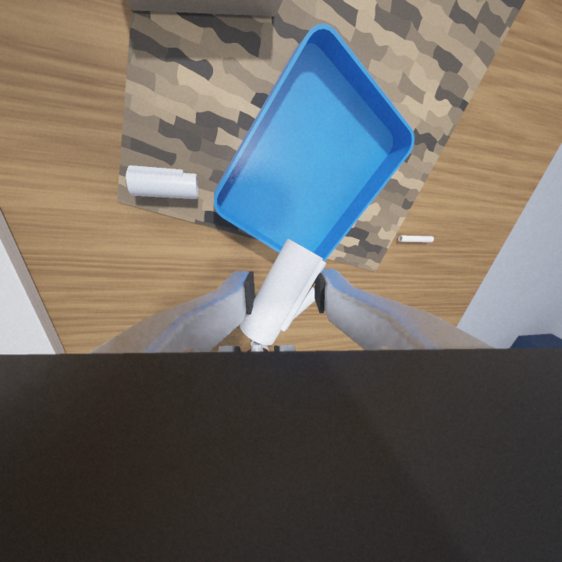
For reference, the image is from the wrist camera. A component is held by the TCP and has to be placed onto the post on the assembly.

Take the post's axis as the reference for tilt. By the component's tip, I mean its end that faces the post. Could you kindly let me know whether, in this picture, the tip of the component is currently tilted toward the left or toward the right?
The tip is tilted toward the left.

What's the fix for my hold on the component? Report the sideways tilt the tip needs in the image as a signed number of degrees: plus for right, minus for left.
31°

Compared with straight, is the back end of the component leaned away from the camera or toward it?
Away from the camera

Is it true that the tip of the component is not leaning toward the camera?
No

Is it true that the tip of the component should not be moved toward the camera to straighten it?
Yes
